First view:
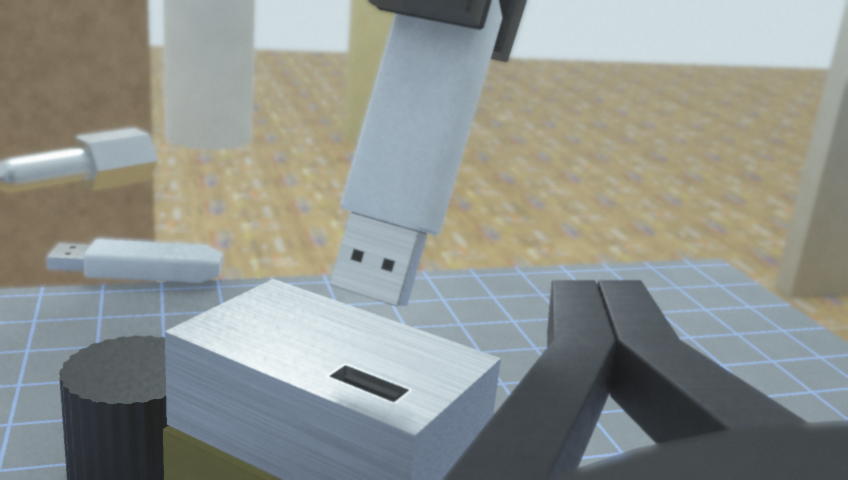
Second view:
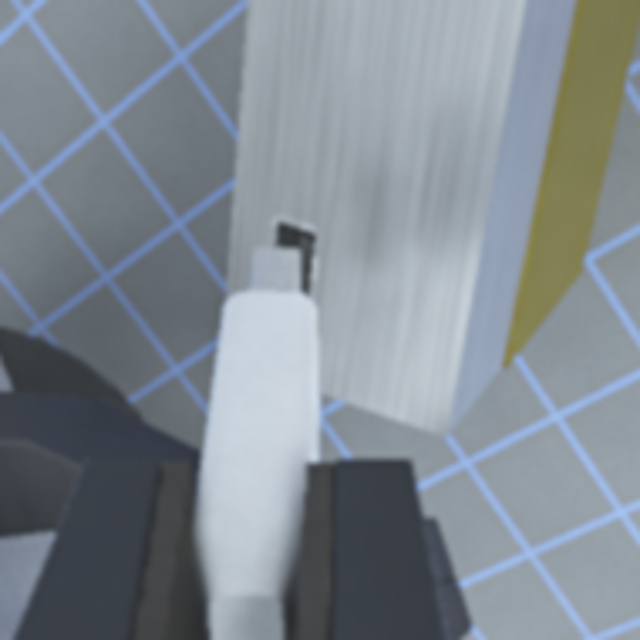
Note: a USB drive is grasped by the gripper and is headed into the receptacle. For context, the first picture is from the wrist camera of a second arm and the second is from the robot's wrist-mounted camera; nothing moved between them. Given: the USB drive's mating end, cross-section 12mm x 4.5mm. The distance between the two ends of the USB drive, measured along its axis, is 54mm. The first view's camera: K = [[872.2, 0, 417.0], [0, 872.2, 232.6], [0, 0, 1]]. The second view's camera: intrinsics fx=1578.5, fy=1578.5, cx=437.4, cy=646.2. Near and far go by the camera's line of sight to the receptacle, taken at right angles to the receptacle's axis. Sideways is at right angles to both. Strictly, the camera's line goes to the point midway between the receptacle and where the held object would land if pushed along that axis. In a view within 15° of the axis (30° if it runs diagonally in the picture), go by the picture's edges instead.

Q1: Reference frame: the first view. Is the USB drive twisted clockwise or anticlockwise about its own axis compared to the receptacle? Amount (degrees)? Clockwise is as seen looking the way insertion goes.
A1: Anticlockwise, 7°
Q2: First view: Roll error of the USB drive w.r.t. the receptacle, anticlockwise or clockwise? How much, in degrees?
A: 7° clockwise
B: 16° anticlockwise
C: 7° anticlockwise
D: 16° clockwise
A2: C
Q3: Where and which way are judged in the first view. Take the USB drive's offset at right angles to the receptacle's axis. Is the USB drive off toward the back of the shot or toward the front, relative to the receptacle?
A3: Toward the back
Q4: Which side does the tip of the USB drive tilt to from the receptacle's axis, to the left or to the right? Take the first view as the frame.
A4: Left
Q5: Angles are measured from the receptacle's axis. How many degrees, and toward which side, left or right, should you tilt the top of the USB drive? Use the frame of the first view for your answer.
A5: 12 degrees, left
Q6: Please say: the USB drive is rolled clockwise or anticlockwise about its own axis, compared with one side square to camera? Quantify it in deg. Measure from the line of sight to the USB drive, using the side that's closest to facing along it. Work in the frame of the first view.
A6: Clockwise, 22°
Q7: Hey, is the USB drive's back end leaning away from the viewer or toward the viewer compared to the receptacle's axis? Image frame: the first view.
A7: Away
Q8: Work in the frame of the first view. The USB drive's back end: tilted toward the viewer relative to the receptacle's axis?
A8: No
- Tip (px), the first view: [367, 296]
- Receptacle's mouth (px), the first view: [368, 383]
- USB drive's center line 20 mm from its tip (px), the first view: [403, 173]
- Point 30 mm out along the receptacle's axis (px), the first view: [381, 200]
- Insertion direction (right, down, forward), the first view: [-0.08, 0.93, 0.36]
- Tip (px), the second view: [278, 302]
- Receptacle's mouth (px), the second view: [291, 277]
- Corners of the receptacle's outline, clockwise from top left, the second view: [276, 218], [317, 232], [305, 334], [266, 320]
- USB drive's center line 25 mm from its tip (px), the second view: [266, 437]
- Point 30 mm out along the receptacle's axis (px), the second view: [153, 399]
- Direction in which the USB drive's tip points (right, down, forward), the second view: [-0.03, -0.65, 0.76]
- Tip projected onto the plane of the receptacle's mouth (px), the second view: [329, 256]
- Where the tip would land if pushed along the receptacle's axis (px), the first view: [363, 364]
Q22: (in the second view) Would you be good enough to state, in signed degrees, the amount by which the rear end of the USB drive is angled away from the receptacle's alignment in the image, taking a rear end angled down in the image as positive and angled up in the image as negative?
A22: +19°
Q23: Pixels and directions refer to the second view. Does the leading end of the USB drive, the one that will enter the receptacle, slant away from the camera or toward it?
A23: away
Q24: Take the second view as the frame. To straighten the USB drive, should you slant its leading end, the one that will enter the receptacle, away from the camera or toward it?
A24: toward
